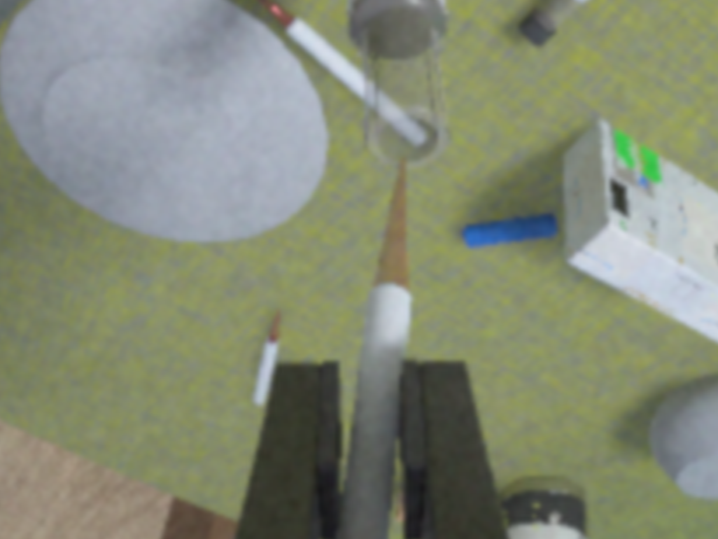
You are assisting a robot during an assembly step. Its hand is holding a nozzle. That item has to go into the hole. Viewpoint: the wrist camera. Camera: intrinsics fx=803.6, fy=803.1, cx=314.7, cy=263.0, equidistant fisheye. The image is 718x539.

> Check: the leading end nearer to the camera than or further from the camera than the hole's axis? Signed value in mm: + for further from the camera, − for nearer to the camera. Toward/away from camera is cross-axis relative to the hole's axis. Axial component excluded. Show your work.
Leading end at [402, 160], hole at [407, 140]
Gap along the axis ≈ 0.2 mm
Pushed straight in, it lands at [402, 159]
Its miss has a component of 18.7 px further from the camera
Scale that way ≈ 4.47 px/mm
Offset = 18.7 / 4.47 = 4.2 mm
Answer: 4.2

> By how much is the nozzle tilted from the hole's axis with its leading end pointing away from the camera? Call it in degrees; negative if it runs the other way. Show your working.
If it were straight, the nozzle would be seen about 44° from end-on
It's seen about 43° from end-on
Its back end leans 44 - 43 = 1° nearer to the camera, so its leading end points further from the camera
Answer: 1

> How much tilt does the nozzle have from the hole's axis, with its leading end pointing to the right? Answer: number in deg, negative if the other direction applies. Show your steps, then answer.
Leading end at [402, 160]
50 mm back along its center line: [374, 432]
If it were straight, that would be at [417, 436]
The difference has a component of 42.7 px to the left
At about 7.9 px/mm, that's 42.7 / 7.9 = 5.4 mm
Its back end leans asin(5.4 / 50) = 6° that way, so its leading end points to the right
Answer: 6

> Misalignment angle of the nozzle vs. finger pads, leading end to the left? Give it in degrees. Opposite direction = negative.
-6
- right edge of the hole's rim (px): [438, 138]
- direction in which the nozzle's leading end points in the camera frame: [0.14, -0.77, 0.63]
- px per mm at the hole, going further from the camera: 4.6
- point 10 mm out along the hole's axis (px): [410, 184]
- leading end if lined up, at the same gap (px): [407, 141]
